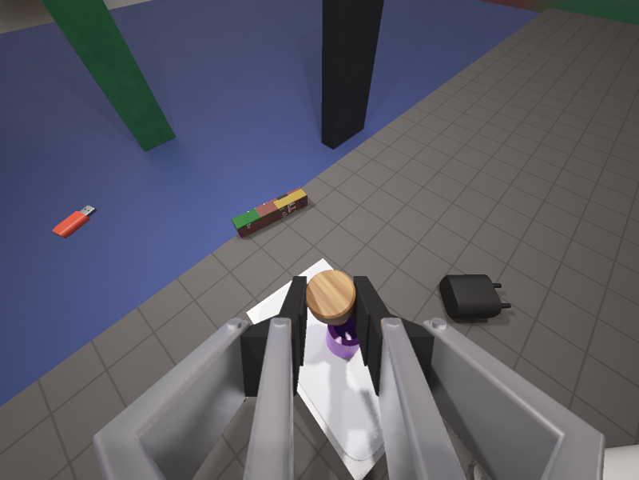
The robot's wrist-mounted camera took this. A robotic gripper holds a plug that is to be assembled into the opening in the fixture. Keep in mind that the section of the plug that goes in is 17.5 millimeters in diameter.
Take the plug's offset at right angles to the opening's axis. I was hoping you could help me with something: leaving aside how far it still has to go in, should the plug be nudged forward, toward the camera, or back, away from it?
forward
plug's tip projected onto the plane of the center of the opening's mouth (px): (336, 314)
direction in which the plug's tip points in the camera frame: [0.17, 0.55, 0.82]
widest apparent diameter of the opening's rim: 32 px
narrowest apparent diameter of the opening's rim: 30 px
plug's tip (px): (336, 313)
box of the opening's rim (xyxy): [333, 308, 363, 339]
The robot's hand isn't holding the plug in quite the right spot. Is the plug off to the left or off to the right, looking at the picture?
It's off to the left.
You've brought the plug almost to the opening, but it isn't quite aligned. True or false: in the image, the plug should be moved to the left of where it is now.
False
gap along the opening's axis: 1.3 mm
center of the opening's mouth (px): (348, 323)
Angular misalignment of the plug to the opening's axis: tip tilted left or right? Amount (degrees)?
9° right
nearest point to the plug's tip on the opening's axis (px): (348, 322)
